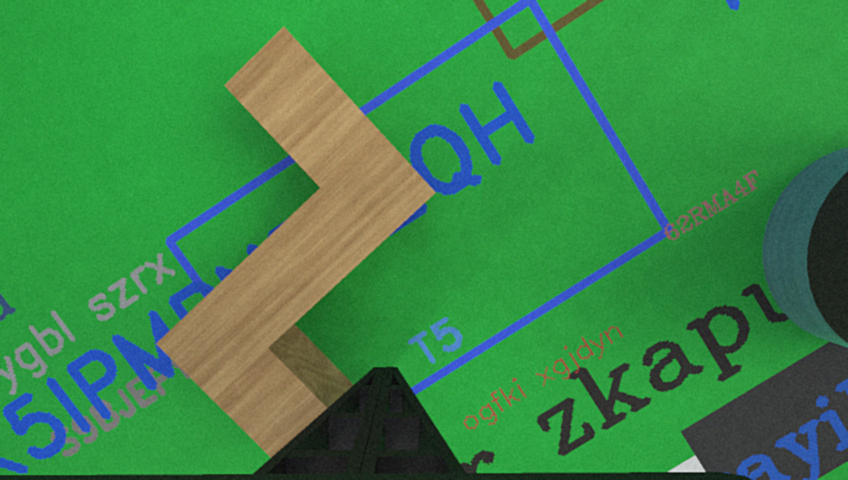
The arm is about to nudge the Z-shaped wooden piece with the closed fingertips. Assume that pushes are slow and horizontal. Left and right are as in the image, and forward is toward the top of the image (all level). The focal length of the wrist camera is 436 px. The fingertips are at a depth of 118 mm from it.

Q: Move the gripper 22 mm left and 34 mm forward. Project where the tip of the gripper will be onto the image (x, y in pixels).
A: [302, 252]

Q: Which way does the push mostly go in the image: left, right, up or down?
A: up

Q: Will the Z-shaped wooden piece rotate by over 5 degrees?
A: No.
